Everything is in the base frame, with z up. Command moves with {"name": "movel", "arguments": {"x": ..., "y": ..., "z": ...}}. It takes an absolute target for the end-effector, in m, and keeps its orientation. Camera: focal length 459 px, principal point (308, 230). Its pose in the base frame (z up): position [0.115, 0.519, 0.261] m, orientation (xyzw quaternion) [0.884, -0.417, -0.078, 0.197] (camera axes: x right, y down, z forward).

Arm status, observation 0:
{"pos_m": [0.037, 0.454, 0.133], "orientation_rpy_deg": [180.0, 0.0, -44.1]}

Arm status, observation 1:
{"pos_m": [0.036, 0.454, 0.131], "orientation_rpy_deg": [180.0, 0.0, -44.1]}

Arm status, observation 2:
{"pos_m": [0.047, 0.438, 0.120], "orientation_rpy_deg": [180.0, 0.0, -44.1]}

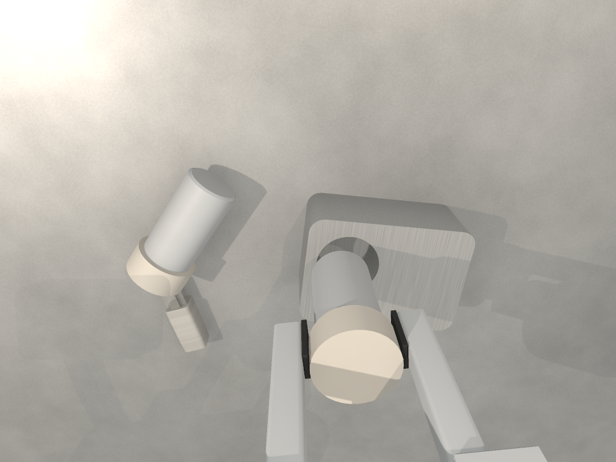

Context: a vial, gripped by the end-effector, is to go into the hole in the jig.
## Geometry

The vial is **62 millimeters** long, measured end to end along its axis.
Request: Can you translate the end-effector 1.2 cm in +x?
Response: {"name": "movel", "arguments": {"x": 0.059, "y": 0.438, "z": 0.120}}
